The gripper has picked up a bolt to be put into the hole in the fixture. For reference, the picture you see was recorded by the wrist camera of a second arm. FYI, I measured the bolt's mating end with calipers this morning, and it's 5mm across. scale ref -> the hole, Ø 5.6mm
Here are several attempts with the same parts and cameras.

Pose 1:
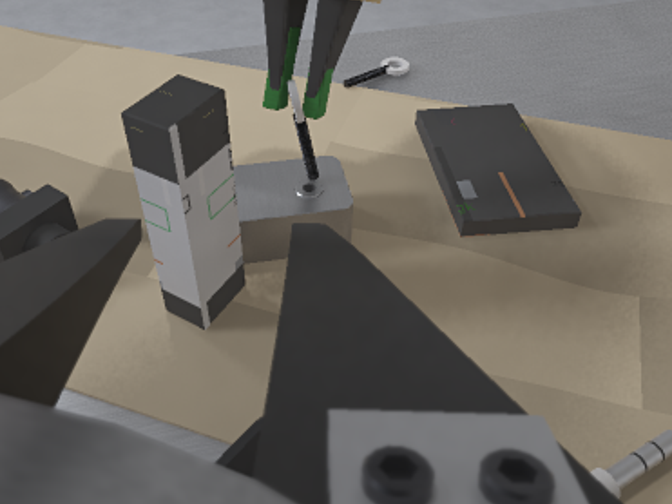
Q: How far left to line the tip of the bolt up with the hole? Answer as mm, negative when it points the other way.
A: 1.9
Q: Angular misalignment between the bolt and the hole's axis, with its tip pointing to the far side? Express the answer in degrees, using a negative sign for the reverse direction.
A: -3
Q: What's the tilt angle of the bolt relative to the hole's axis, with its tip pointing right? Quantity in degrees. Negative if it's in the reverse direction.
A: 11
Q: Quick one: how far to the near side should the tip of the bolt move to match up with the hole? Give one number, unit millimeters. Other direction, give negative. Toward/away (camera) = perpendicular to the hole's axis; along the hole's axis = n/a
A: 5.4
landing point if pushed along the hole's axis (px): (313, 179)

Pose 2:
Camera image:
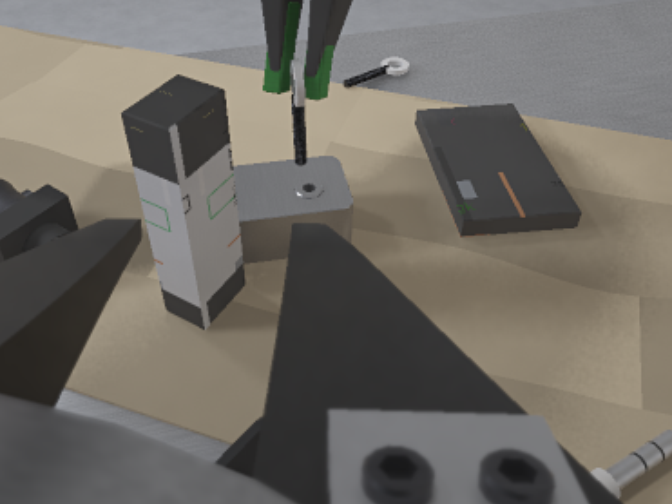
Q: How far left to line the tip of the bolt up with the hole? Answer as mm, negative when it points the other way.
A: -3.1
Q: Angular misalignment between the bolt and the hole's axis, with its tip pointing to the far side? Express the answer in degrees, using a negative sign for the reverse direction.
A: 3
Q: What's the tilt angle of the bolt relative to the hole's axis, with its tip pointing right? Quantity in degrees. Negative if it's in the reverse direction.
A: 1
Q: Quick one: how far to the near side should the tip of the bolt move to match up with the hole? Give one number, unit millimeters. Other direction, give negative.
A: -3.0
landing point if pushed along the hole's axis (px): (301, 192)

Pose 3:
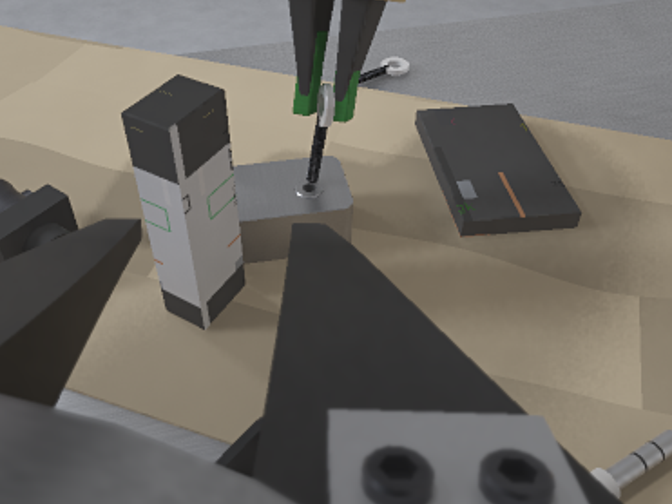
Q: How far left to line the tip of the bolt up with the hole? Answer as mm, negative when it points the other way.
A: 1.3
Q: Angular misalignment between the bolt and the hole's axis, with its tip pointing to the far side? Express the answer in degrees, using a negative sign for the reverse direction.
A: 0
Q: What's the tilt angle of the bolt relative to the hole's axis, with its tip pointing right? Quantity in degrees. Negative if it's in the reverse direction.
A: -8
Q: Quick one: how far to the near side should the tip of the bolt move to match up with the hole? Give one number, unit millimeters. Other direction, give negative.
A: 4.0
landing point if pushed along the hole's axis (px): (312, 181)
